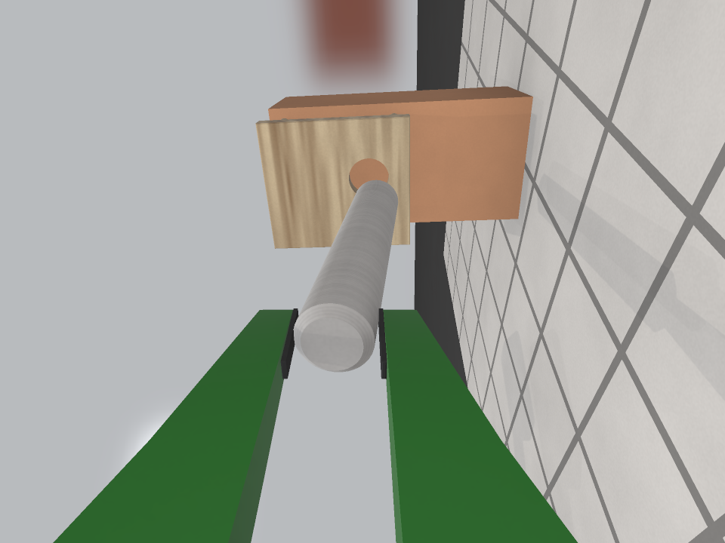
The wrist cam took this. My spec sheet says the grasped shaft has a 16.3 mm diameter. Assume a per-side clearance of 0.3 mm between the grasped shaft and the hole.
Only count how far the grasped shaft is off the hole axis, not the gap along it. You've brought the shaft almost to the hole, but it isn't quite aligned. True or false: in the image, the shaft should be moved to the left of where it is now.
True
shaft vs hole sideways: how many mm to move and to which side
3 mm, left
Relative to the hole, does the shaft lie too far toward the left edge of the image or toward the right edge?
It lies too far toward the right edge.
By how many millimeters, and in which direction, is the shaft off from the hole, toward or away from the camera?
2 mm away from the camera
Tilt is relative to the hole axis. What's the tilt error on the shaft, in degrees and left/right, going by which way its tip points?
5° right
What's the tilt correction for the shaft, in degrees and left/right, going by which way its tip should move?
5° left
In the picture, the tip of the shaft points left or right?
right
